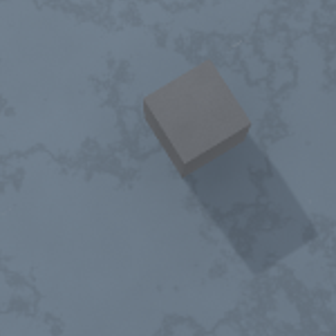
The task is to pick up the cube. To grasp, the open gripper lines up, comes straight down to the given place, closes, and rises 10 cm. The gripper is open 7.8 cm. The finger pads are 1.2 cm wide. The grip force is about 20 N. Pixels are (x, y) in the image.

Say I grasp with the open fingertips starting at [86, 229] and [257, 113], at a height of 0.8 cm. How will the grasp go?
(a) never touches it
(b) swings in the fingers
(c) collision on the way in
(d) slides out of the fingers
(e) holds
e
